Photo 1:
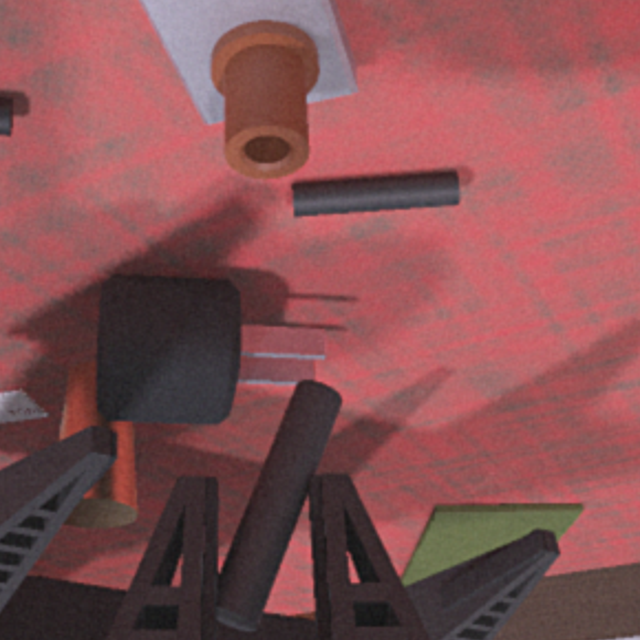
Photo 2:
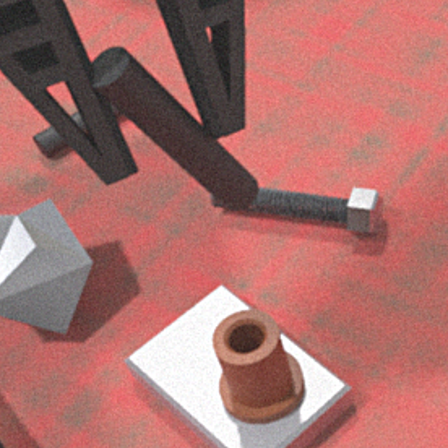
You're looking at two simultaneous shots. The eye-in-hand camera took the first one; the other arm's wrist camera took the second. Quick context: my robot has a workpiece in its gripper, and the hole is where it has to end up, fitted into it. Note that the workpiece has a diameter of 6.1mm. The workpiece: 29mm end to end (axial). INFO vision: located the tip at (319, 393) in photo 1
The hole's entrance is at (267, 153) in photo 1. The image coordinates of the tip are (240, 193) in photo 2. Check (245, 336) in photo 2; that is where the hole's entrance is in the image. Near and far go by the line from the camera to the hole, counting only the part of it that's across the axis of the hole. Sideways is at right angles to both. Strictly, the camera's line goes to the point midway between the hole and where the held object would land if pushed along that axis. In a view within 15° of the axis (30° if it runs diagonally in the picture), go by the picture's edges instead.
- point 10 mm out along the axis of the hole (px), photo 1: (268, 213)
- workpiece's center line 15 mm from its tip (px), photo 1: (276, 502)
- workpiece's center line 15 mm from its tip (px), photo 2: (178, 134)
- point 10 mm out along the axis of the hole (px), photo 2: (233, 301)
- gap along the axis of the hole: 35.1 mm
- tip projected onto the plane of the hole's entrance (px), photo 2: (280, 331)
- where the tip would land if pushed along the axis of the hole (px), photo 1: (307, 163)
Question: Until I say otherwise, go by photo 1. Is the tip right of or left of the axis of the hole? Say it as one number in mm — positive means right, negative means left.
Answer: 5.5
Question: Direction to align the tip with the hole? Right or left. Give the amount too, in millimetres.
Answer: 5.5 mm left
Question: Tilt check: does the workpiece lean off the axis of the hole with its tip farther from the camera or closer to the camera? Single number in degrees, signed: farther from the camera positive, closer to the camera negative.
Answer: 3.8
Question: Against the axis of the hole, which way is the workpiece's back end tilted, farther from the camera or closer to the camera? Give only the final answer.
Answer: closer
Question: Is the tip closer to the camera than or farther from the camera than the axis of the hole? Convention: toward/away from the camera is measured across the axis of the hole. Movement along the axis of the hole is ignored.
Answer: farther
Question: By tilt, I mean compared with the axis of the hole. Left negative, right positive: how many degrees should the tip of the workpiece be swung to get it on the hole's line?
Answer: -21.5°
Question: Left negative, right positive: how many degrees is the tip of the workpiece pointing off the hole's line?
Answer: 21.5°
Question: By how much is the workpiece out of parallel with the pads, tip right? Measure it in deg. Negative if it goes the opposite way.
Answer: 21.7
